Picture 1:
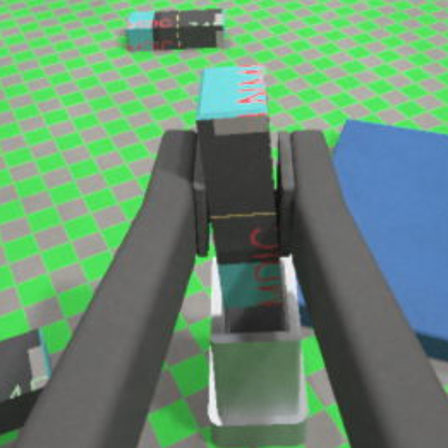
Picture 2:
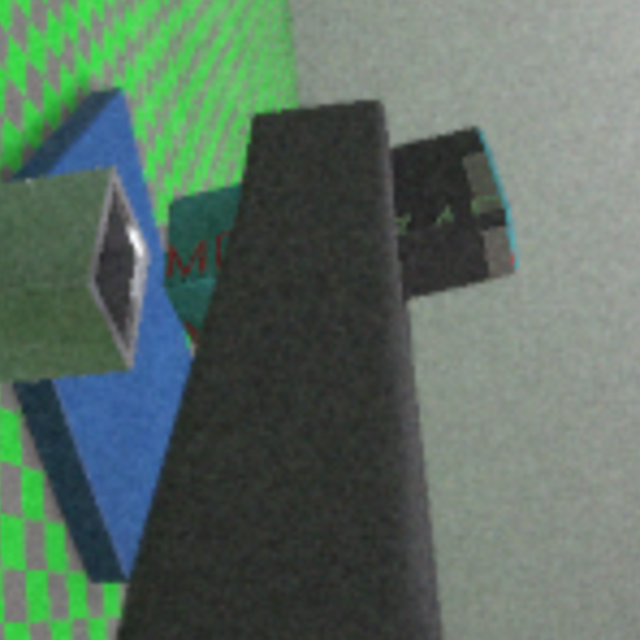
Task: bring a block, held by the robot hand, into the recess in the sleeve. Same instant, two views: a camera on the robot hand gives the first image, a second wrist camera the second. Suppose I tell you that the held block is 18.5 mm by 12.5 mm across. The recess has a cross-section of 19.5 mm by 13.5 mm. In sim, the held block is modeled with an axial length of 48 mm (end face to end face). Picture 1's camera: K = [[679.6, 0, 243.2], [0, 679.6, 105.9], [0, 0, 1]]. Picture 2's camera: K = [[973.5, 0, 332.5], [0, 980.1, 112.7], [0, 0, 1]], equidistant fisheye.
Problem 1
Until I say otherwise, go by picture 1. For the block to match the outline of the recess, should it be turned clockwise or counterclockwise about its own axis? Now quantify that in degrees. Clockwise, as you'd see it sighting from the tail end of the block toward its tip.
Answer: counterclockwise, 1°
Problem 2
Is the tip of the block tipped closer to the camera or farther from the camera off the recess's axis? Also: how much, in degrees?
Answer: closer, 3°
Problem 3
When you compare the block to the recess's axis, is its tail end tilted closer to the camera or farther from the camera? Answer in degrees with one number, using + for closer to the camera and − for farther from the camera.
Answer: -3
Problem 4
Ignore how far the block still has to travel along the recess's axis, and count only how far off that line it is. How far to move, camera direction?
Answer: 3 mm away from the camera.
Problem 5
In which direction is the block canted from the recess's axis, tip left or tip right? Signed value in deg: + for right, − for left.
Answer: +3
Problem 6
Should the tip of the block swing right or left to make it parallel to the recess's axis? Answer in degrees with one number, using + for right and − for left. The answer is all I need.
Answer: -3
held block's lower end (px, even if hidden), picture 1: (253, 276)
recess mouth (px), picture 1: (254, 295)
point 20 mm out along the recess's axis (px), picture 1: (251, 231)
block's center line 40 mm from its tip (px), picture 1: (235, 123)
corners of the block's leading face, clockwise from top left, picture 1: (229, 251), (276, 248), (279, 304), (227, 307)
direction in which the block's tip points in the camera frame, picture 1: [0.09, 0.86, 0.51]
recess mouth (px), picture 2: (121, 266)
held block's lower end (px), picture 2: (178, 272)
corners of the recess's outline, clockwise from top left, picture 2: (116, 190), (142, 253), (127, 345), (97, 282)
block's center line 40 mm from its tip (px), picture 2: (448, 210)
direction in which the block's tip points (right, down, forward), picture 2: [-0.97, 0.23, 0.07]
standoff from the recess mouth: 9 mm
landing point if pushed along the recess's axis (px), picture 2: (118, 280)
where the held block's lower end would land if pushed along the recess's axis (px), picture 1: (254, 305)
